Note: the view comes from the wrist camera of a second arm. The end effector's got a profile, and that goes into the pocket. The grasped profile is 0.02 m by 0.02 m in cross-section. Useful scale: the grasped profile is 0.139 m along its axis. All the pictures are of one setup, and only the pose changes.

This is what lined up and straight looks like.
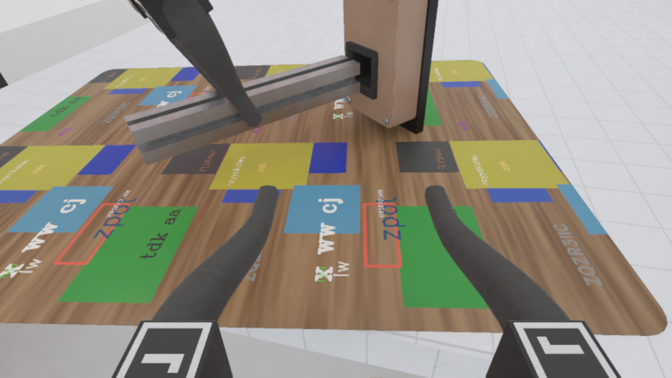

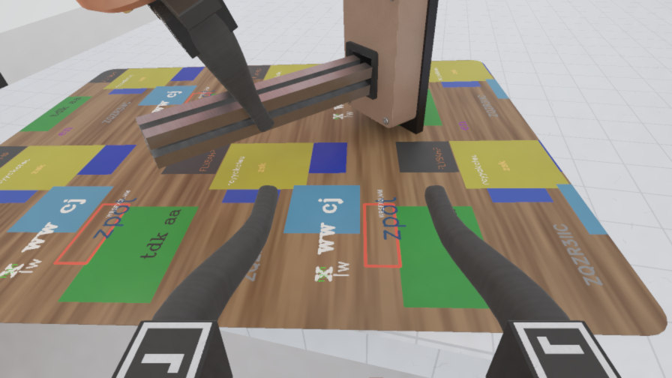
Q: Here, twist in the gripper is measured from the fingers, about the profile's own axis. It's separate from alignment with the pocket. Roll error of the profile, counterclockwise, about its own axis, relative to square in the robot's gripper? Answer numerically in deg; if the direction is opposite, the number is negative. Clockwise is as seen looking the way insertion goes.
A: 0

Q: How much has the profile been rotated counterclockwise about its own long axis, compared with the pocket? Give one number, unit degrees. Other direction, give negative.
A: -8

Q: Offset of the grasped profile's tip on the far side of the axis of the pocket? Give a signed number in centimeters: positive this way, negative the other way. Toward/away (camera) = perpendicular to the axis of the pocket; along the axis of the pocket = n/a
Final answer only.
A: -0.48
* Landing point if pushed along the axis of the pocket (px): [365, 73]

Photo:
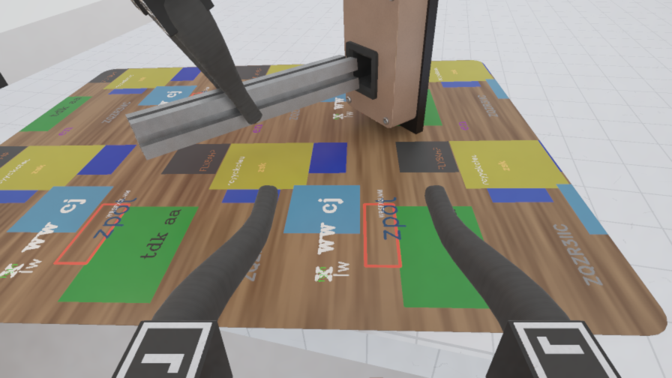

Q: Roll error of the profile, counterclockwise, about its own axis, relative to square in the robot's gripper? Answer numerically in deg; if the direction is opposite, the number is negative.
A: 8

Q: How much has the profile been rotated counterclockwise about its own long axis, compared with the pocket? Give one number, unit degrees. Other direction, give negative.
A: 8

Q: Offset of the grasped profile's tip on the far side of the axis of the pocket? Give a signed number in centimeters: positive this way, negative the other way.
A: 0.33
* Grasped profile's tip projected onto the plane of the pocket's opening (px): [356, 69]

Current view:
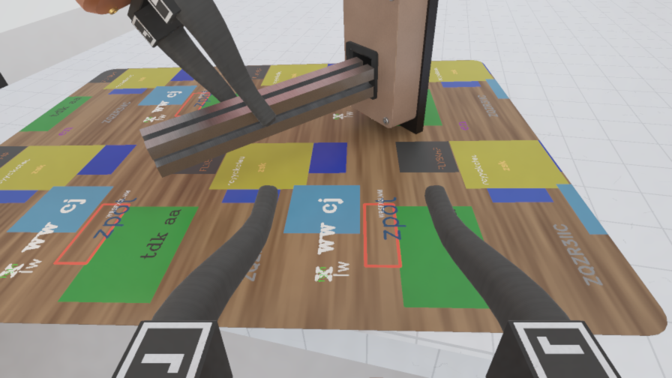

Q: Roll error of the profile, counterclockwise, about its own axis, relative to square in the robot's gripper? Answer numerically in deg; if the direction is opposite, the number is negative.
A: -30

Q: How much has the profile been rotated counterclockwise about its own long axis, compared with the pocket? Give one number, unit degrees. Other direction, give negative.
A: -5

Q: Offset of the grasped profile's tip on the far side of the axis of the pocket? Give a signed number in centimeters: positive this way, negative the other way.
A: -0.91
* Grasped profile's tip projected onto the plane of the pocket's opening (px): [369, 75]
